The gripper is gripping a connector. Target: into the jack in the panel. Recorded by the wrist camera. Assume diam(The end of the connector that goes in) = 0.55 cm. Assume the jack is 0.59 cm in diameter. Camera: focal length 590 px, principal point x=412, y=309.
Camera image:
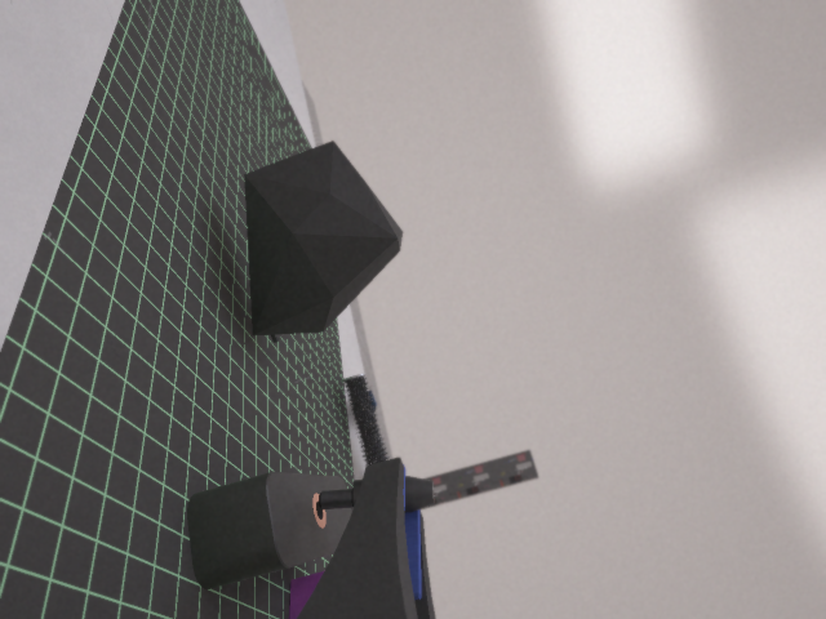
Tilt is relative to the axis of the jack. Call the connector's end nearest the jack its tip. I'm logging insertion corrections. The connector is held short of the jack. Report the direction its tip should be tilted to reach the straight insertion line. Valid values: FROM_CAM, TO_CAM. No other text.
FROM_CAM
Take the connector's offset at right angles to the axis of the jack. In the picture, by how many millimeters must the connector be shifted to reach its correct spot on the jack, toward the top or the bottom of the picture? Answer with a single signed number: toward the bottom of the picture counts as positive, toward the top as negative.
+2.9 mm
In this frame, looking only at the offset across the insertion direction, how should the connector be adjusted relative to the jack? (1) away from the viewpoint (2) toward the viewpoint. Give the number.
1
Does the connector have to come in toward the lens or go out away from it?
out
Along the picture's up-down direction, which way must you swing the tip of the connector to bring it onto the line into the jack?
Downward
